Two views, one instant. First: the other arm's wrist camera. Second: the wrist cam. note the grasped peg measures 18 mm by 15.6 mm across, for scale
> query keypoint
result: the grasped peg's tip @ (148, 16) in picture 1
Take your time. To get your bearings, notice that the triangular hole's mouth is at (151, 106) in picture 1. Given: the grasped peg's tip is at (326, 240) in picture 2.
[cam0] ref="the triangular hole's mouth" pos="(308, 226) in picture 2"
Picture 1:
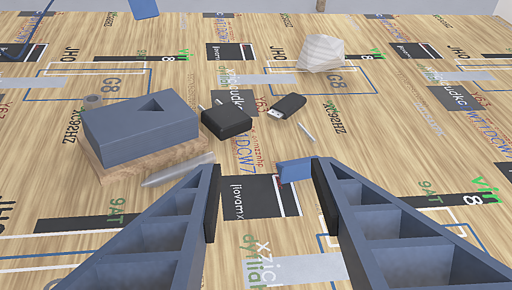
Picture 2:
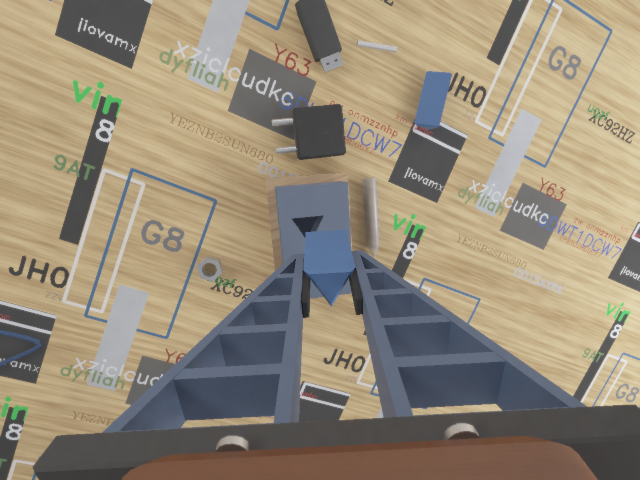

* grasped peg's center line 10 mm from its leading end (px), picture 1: (144, 2)
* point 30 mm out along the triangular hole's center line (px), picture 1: (147, 74)
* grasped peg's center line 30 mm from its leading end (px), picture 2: (329, 272)
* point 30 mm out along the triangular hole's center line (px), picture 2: (314, 234)
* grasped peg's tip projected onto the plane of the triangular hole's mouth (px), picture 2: (306, 217)
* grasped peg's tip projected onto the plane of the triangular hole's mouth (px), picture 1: (157, 104)

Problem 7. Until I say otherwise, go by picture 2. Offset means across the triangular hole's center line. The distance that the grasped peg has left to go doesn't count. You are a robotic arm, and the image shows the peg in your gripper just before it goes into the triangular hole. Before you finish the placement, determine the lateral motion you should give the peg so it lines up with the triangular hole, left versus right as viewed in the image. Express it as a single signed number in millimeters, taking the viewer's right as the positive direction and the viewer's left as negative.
+1 mm

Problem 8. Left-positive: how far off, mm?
1 mm

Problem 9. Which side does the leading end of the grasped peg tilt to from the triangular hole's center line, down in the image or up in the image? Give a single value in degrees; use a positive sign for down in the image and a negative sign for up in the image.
-11

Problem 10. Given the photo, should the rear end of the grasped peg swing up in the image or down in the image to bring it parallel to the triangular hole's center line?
up

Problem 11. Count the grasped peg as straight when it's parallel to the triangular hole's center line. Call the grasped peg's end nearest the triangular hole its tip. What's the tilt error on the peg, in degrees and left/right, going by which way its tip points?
8° right

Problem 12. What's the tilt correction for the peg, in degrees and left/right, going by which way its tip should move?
8° left

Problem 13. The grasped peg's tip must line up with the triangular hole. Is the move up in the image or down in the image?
down

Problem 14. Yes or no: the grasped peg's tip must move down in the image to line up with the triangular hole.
yes

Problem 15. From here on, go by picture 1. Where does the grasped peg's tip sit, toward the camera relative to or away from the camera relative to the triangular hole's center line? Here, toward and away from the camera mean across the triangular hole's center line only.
away

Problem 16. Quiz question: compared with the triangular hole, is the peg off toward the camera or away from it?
Away from it
